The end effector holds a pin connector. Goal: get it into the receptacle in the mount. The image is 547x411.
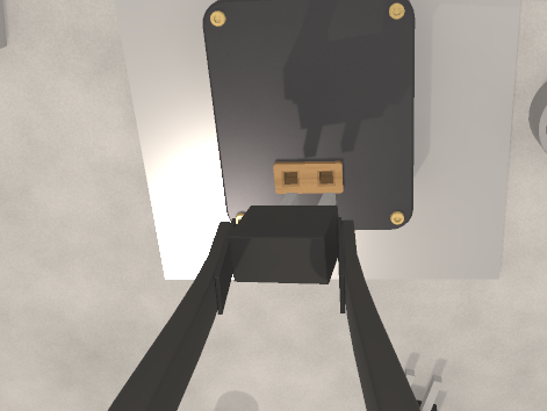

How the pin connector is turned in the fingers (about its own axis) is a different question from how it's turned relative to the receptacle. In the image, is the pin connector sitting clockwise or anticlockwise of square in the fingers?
anticlockwise
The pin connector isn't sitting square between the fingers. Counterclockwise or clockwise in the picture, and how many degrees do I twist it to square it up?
Clockwise, 4°
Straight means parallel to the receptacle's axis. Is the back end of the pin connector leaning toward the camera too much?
Yes
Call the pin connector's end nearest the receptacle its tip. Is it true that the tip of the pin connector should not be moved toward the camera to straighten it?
No
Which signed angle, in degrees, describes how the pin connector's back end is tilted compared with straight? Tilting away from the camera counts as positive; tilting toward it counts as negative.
-3°
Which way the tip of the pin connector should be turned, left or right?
It should be turned to the left.
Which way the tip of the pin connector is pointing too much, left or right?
It points too much to the right.
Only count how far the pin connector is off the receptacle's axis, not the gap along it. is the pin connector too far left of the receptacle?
no
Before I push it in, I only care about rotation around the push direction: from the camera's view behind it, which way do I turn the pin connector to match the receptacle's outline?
Clockwise
